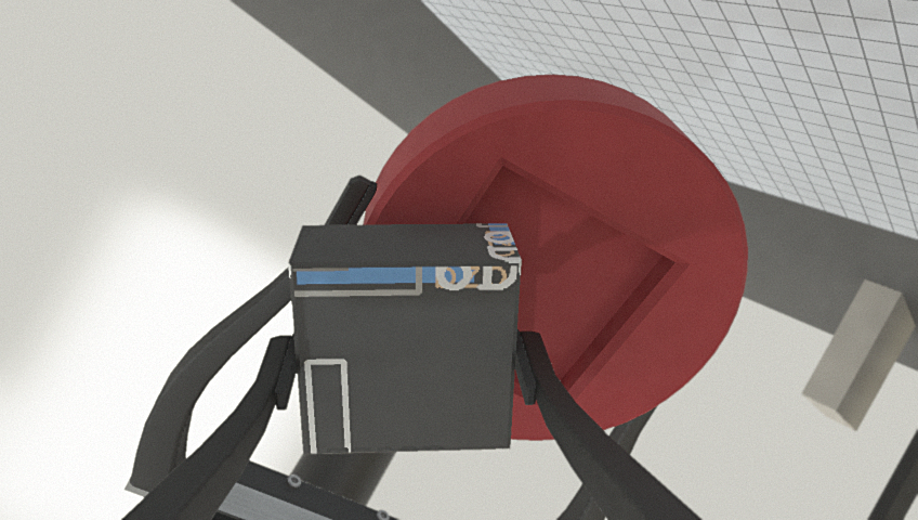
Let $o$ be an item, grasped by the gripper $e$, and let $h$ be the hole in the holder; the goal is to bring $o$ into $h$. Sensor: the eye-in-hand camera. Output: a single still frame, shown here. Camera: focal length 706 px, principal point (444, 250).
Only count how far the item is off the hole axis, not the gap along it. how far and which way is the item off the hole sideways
29.8 mm left
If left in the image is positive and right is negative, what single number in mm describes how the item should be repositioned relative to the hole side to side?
-29.8 mm
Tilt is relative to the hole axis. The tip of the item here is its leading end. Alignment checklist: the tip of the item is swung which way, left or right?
left
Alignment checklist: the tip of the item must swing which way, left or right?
right
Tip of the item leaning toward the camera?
No
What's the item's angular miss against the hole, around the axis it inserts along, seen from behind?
30 degrees counterclockwise
